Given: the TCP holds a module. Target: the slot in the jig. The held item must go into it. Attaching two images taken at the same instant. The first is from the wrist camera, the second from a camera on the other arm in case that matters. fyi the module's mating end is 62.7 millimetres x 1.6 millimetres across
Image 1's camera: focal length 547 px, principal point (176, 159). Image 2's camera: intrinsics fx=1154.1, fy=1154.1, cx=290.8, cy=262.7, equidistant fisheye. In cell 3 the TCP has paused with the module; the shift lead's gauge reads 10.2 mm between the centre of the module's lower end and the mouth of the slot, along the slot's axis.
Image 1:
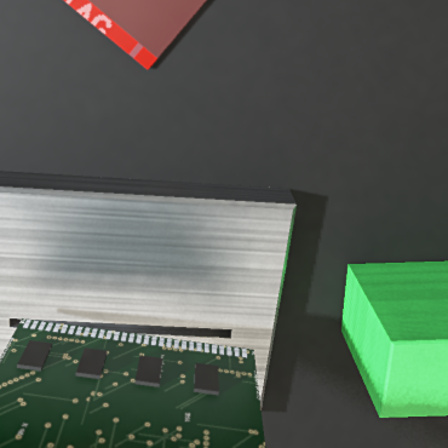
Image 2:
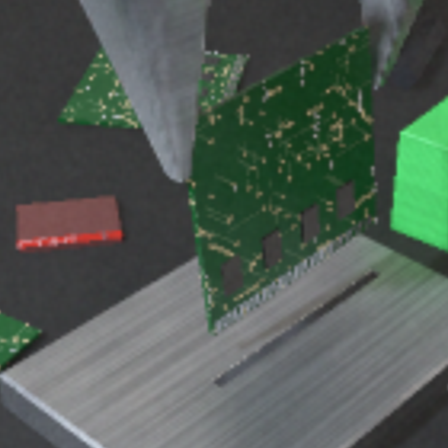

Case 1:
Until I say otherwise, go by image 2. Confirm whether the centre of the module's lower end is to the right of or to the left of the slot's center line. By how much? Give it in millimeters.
Left, 2 mm

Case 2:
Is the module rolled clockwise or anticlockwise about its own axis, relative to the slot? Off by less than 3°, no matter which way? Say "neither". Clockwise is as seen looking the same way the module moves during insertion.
neither

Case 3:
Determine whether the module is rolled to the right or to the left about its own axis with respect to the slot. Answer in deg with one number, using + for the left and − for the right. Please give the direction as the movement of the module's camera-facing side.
2

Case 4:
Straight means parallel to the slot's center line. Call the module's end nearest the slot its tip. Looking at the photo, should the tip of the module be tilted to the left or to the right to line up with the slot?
To the left.

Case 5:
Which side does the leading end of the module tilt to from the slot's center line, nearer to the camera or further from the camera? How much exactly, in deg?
Further, 1°

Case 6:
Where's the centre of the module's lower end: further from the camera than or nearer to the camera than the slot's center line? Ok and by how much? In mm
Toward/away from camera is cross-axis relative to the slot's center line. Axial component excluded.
Further, 8 mm

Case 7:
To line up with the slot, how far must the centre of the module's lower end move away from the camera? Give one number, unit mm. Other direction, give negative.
-8
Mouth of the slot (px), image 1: (121, 328)
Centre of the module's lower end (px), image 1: (137, 336)
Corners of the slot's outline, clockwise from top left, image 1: (9, 318), (231, 330), (230, 338), (9, 327)
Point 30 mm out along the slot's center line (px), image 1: (111, 411)
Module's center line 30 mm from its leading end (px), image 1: (119, 420)
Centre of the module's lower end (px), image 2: (297, 275)
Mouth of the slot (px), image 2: (301, 324)
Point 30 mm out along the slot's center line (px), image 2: (306, 229)
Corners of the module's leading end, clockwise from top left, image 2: (212, 332), (369, 222), (373, 224), (216, 335)
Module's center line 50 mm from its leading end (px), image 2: (283, 108)
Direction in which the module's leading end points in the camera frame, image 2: [0.07, 0.80, 0.59]
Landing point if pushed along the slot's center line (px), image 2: (296, 306)
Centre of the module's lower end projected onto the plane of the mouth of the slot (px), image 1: (139, 312)

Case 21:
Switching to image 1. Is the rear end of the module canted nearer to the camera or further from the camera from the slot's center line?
Nearer
